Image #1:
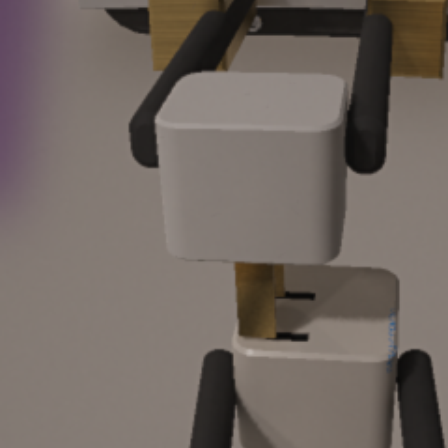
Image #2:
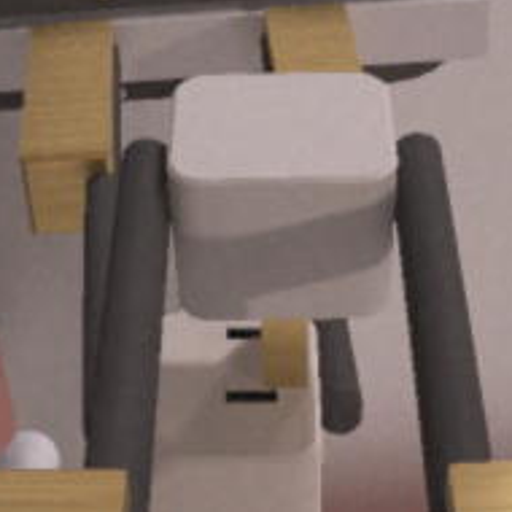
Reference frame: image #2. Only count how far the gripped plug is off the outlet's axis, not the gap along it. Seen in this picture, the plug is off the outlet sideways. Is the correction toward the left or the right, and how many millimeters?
Toward the left, 5 mm
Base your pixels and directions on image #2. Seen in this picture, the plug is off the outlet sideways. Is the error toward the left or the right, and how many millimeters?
Toward the right, 5 mm
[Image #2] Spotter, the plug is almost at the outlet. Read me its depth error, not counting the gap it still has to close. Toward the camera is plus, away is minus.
-1 mm
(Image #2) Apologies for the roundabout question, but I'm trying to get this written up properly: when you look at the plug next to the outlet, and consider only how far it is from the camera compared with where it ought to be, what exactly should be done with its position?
Move it closer to the camera
